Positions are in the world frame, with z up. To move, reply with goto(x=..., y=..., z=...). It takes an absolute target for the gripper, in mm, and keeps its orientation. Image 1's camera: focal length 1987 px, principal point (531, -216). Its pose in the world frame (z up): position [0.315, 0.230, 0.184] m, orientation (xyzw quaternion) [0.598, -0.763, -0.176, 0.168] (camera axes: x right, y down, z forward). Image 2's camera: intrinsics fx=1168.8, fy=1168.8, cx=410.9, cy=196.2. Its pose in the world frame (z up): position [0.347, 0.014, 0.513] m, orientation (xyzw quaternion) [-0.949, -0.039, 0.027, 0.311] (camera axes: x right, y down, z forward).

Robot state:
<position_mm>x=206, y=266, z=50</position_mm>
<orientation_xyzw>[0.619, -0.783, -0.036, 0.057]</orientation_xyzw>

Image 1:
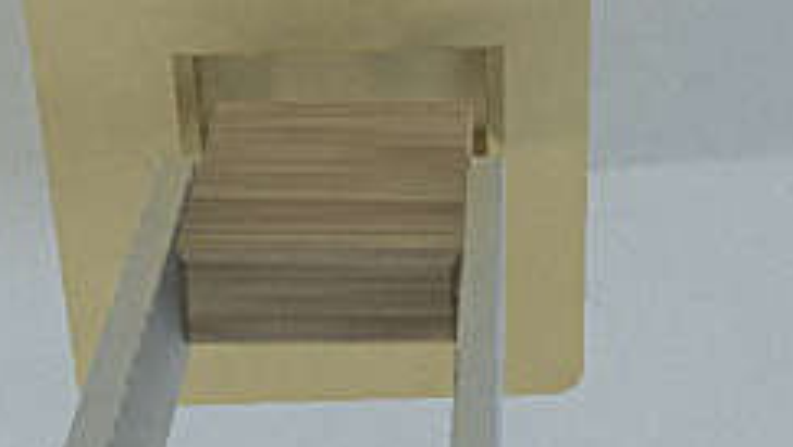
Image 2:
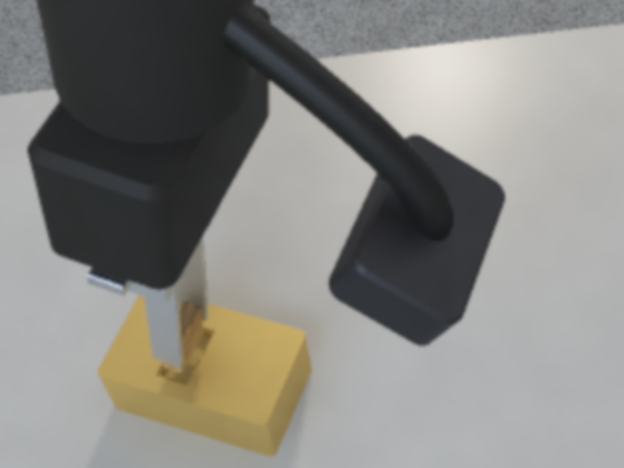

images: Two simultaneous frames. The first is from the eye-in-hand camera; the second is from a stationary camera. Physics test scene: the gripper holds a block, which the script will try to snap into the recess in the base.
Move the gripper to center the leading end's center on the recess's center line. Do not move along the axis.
goto(x=206, y=267, z=50)
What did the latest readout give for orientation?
[0.619, -0.783, -0.036, 0.057]
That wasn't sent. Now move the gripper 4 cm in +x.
goto(x=246, y=266, z=50)
